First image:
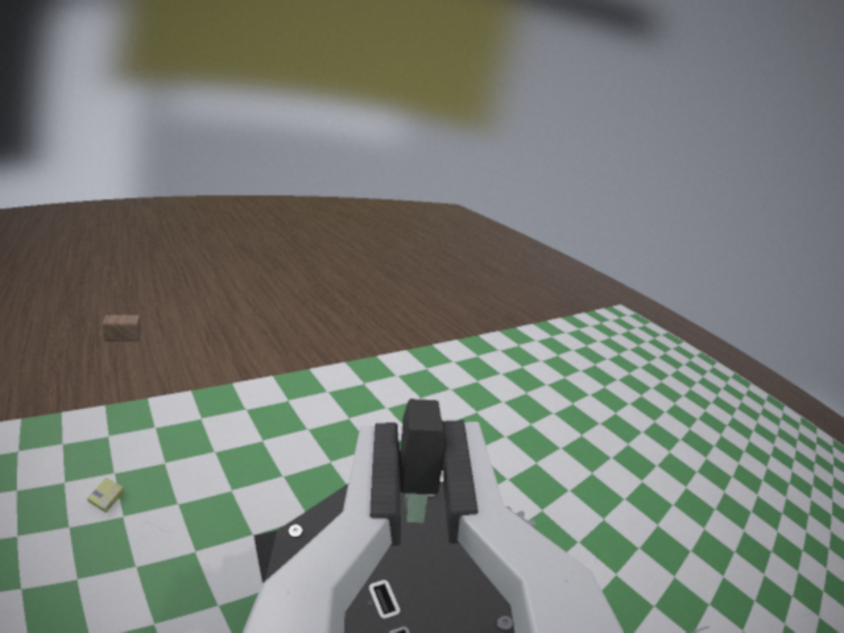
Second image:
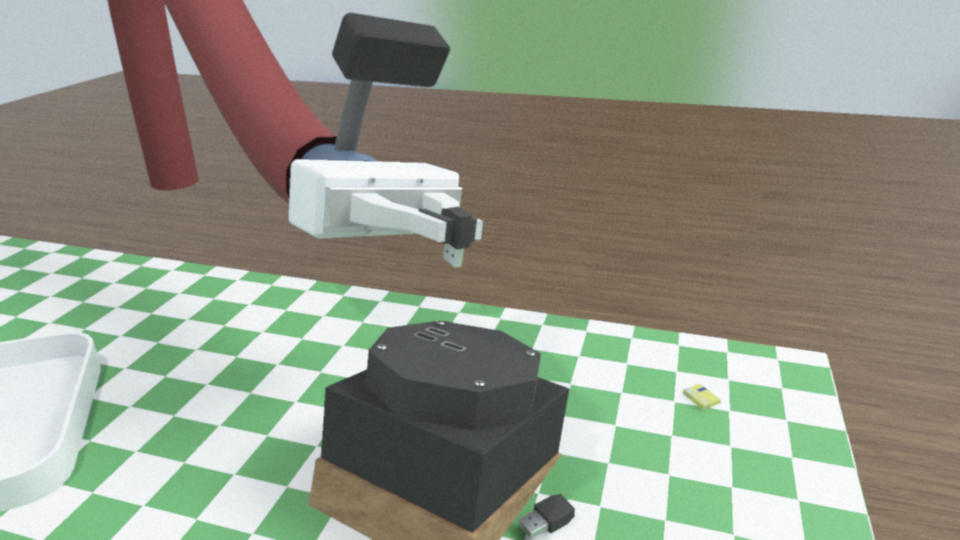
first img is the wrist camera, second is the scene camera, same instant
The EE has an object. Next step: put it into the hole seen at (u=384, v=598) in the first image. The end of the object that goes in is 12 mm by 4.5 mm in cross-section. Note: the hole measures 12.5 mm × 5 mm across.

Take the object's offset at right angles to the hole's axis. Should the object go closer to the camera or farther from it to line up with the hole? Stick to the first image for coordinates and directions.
Closer

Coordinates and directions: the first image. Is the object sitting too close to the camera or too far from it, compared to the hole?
Too far
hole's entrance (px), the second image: x=453, y=346

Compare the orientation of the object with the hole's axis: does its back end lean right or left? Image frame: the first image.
right
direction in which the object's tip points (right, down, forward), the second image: [-0.15, 0.87, 0.46]
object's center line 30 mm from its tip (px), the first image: x=424, y=414

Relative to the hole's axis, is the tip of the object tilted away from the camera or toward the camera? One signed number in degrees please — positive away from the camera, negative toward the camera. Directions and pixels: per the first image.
-10
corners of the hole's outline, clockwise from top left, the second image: x=442, y=344, x=446, y=342, x=464, y=348, x=459, y=350
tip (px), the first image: x=414, y=507
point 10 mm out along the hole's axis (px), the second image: x=455, y=330
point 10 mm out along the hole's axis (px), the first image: x=381, y=588
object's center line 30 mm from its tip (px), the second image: x=459, y=212

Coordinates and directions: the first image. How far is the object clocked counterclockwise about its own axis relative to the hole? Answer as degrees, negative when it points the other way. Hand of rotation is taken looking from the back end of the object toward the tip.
-20

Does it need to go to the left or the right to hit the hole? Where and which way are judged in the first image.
left
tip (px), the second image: x=451, y=262
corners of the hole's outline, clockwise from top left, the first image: x=372, y=586, x=385, y=582, x=397, y=611, x=383, y=615
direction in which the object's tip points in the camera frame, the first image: [-0.09, 0.94, 0.34]
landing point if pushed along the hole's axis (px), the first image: x=418, y=585
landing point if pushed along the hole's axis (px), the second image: x=441, y=352

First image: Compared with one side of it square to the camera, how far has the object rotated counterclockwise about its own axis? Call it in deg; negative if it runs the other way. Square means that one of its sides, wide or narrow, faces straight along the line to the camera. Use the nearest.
+6
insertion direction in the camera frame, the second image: [-0.12, 0.96, 0.26]
